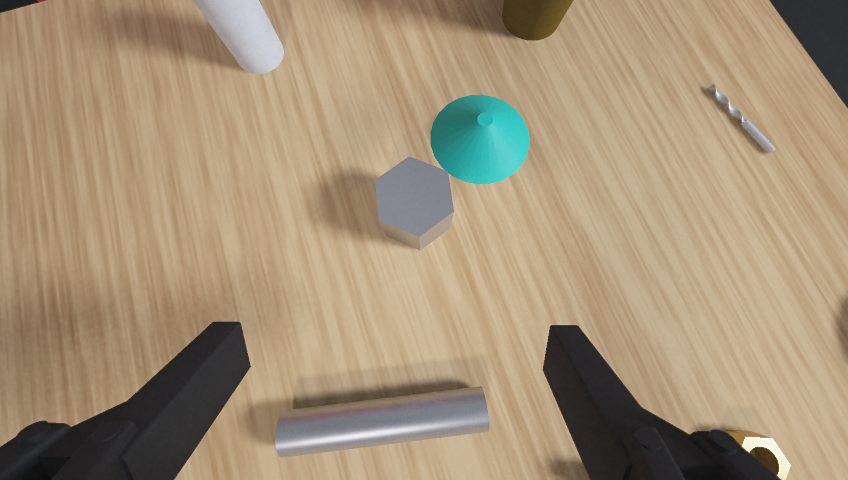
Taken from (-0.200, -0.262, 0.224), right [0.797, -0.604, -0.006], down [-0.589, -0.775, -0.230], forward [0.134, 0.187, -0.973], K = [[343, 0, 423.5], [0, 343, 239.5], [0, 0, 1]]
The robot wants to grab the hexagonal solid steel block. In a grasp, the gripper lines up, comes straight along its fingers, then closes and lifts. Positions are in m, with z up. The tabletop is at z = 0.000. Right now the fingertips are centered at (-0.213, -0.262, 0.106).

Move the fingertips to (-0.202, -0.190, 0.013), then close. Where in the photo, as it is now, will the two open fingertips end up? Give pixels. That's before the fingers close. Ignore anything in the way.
(279, 230) and (433, 231)

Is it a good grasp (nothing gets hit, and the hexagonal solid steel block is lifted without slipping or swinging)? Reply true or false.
false
